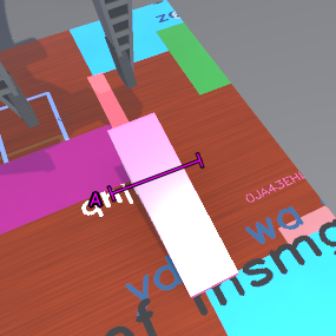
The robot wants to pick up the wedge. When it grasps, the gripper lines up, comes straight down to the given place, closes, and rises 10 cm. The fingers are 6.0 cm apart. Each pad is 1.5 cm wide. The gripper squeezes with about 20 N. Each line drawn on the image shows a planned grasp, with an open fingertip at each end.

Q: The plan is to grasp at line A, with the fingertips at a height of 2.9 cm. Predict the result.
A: It's held firmly, and lifts cleanly.
